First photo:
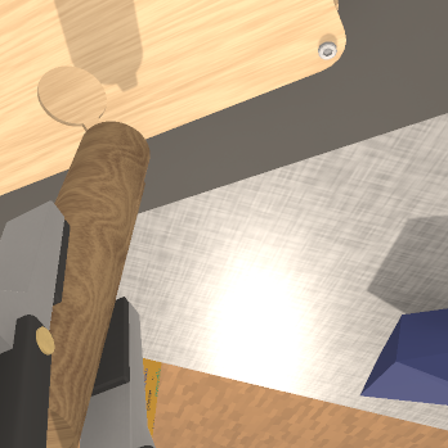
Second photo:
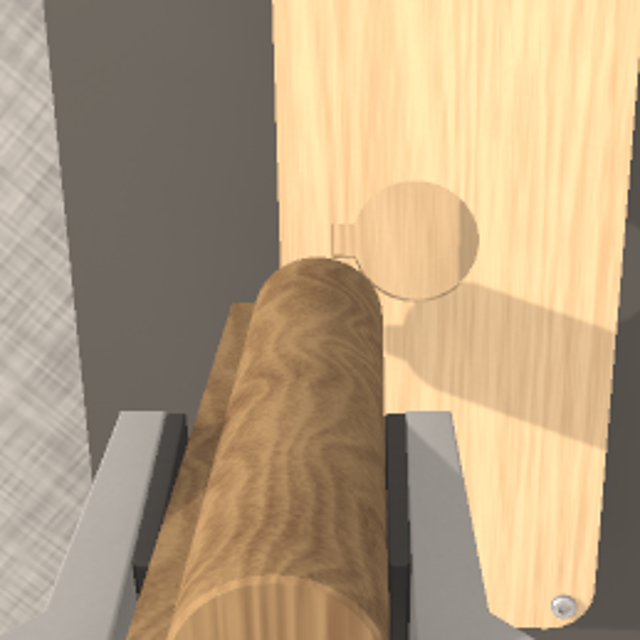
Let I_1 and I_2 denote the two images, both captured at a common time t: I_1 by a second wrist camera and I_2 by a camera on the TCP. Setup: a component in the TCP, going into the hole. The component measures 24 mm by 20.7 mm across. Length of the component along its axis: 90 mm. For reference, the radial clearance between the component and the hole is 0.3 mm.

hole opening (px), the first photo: (71, 97)
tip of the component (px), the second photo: (318, 316)
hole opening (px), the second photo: (415, 242)
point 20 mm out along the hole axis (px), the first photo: (56, 137)
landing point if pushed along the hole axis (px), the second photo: (326, 289)
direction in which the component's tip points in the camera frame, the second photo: [0.00, -0.38, 0.92]
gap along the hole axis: 13.0 mm

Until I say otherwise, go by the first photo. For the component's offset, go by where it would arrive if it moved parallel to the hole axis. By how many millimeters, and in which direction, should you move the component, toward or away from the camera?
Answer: 3.8 mm toward the camera

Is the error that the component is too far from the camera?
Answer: Yes

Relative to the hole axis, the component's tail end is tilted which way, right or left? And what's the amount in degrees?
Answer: left, 3°

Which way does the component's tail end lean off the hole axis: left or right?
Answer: left
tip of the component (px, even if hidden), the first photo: (115, 150)

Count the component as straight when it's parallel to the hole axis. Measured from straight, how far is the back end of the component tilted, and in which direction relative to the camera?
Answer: 3°, toward the camera

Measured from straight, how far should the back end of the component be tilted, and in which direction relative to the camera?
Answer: 3°, away from the camera
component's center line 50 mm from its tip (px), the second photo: (300, 464)
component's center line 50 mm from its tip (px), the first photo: (74, 272)
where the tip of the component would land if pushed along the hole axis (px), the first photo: (122, 124)

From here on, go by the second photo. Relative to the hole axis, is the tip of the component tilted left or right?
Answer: left

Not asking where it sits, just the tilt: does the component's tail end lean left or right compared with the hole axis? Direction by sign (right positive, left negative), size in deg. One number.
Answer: 4
